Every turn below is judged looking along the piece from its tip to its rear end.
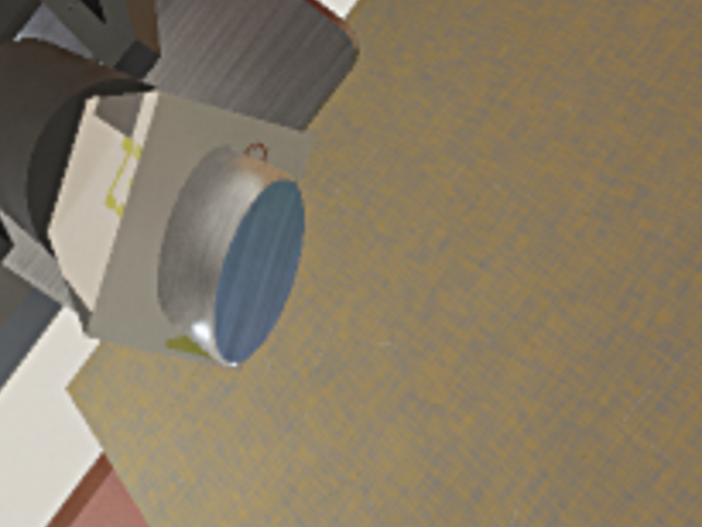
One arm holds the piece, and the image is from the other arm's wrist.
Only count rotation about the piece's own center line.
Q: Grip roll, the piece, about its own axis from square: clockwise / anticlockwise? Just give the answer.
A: anticlockwise
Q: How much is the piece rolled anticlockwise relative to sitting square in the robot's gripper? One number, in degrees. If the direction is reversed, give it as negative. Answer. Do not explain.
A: +19.0
